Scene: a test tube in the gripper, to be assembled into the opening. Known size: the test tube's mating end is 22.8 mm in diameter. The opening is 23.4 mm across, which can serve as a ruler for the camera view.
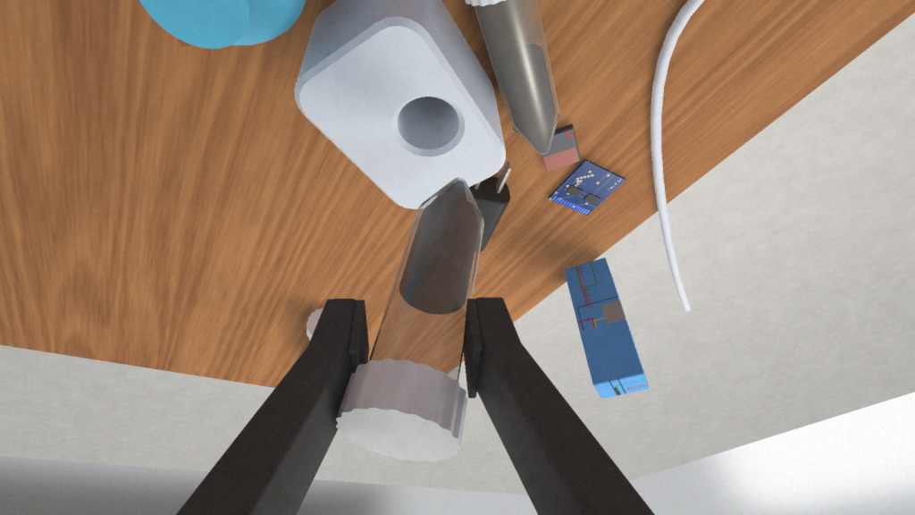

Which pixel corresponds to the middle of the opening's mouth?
[428, 127]

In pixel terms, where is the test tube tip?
[459, 184]

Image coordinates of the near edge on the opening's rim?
[426, 99]

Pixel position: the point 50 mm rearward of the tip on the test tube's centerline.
[433, 290]

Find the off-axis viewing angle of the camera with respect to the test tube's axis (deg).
39°

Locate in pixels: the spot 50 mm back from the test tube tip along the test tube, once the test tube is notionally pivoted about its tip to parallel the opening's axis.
[469, 300]

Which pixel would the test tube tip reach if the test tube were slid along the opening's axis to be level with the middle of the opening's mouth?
[455, 145]

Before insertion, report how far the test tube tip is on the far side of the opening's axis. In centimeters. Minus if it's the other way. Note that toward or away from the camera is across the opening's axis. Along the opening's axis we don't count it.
0.91

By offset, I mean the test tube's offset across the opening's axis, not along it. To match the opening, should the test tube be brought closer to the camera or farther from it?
Closer

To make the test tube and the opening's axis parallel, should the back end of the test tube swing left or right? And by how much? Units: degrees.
right, 12°

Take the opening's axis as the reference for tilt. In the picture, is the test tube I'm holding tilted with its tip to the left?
No

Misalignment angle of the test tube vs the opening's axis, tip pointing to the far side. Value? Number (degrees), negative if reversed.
5

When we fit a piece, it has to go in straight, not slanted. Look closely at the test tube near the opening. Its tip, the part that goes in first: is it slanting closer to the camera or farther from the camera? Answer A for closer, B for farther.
B
